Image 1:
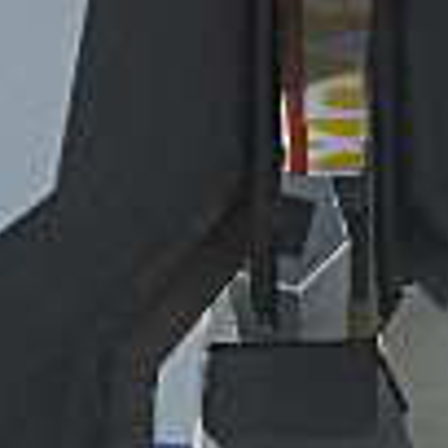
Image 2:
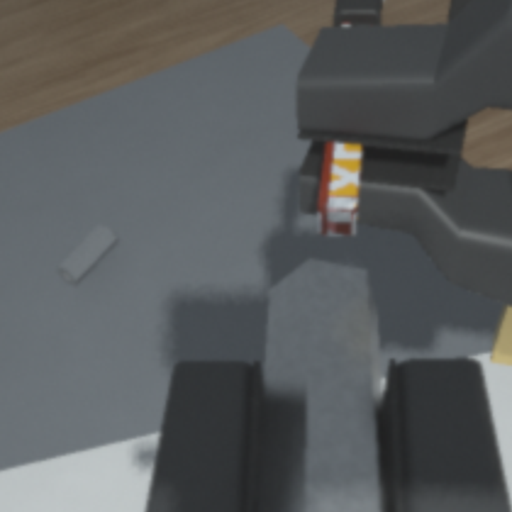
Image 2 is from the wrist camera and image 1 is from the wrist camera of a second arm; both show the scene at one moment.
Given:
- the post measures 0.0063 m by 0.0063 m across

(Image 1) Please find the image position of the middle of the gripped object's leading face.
(278, 222)
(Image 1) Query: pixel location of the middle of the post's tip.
(324, 144)
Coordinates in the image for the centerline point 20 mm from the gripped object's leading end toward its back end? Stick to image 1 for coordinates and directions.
(284, 289)
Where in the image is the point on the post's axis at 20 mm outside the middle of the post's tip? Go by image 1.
(324, 218)
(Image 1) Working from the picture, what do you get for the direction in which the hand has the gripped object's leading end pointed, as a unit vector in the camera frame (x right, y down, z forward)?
[-0.06, -0.58, -0.81]
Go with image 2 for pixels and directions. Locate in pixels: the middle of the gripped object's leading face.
(324, 298)
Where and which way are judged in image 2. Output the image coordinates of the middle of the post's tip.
(336, 222)
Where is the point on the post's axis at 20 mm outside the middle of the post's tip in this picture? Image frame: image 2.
(327, 310)
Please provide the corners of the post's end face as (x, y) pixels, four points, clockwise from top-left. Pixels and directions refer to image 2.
(320, 209), (353, 209), (352, 235), (320, 235)
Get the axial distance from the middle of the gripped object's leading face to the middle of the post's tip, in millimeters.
22.5 mm
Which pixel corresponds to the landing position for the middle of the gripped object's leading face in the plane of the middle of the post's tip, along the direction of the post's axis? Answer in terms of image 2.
(335, 197)
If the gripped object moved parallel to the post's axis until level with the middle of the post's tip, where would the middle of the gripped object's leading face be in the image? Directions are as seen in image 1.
(270, 140)
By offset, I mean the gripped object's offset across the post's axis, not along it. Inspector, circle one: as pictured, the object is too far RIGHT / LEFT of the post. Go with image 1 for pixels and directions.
Left
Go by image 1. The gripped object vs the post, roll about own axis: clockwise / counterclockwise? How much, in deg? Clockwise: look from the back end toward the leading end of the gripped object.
Counterclockwise, 14 degrees
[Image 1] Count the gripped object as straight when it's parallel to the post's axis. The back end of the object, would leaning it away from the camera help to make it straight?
Yes
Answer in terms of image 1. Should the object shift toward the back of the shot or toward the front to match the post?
Toward the front
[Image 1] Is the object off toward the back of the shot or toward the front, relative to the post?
Toward the back
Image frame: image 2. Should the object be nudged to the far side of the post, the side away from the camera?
Yes
